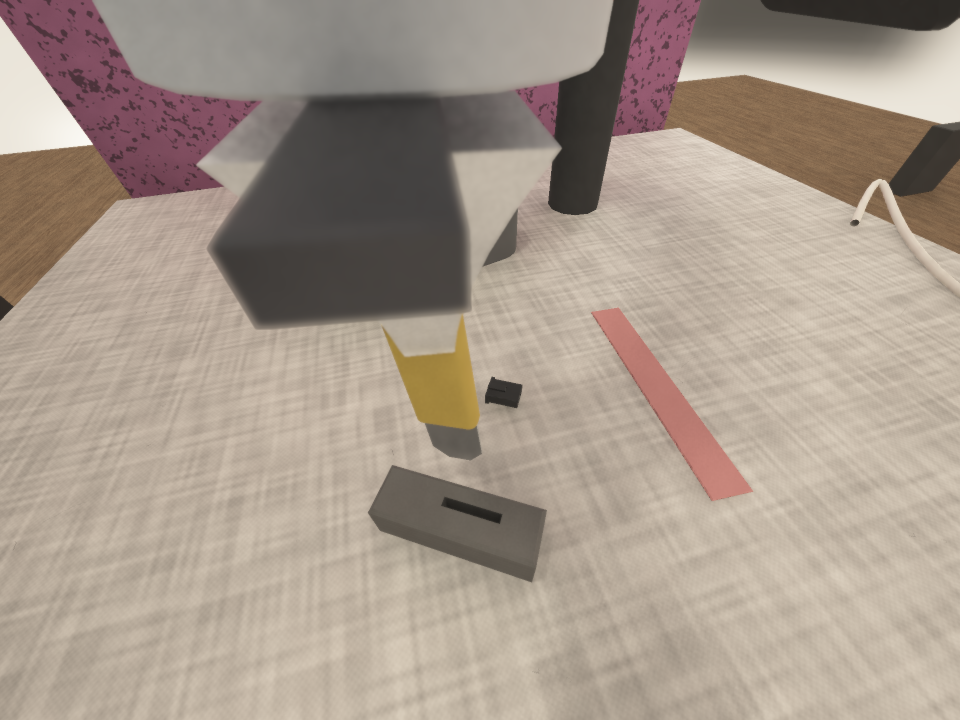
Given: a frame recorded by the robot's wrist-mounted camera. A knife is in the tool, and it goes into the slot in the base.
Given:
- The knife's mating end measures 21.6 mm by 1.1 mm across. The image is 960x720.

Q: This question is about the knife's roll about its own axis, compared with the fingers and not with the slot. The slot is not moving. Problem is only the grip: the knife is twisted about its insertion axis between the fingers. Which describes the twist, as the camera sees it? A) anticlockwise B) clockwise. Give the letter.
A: B
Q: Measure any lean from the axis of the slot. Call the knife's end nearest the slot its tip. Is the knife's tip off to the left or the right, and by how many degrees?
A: The right, 4°
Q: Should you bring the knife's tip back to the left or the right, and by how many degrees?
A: The left, 4°
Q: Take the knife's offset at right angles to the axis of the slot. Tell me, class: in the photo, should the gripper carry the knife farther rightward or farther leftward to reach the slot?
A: It should carry it farther rightward.
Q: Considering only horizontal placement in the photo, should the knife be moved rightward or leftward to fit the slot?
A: It should be moved rightward.
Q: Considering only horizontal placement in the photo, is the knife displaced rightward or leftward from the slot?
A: It's displaced leftward.
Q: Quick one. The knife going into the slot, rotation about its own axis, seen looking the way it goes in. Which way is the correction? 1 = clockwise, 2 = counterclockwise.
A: 1
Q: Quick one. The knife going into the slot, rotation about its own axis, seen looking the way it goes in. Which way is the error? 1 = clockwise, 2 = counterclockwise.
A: 2
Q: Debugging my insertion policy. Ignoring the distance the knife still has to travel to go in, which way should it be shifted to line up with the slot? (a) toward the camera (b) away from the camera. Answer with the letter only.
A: a
